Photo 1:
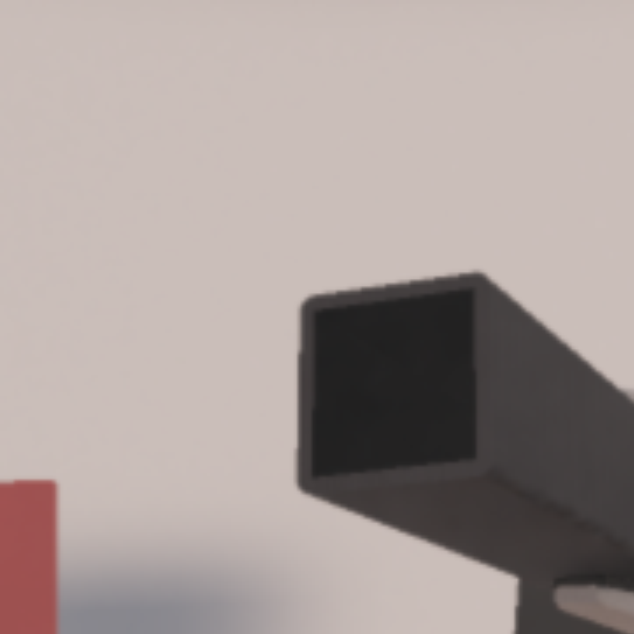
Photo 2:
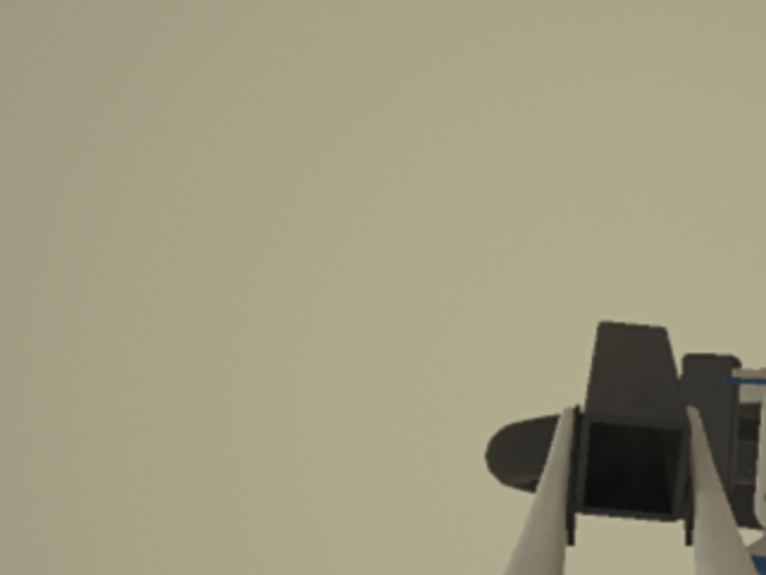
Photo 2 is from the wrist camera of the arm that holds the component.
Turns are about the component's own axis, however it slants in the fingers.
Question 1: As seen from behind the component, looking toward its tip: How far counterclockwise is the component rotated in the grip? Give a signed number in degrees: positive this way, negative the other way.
-6
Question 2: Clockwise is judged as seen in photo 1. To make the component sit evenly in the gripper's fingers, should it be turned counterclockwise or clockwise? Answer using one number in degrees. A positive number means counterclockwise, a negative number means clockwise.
-6
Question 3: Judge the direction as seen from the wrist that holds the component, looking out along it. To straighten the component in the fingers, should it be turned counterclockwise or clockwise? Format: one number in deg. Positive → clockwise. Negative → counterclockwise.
-6
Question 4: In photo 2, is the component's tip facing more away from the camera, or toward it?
away
